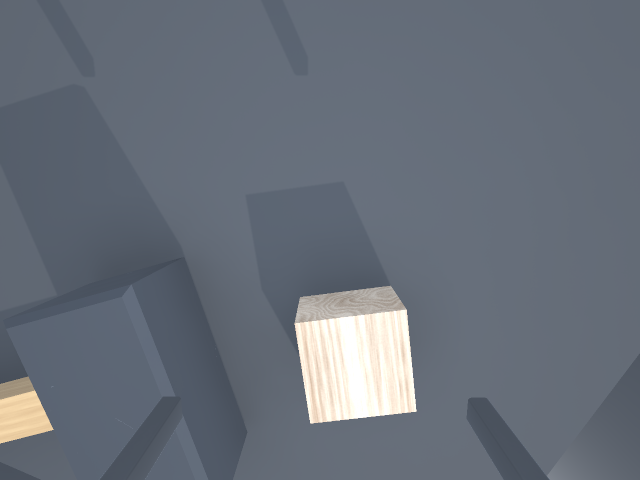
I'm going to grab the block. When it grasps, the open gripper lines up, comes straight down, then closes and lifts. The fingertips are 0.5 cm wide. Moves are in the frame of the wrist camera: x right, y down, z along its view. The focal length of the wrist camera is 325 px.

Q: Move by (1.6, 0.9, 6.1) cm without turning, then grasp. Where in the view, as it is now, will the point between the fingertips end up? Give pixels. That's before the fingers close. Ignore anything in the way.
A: (354, 362)

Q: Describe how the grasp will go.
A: It's held firmly, and lifts cleanly.

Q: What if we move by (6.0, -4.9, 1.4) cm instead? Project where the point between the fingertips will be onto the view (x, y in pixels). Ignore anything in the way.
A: (495, 246)

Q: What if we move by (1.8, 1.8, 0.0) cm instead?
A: (382, 467)
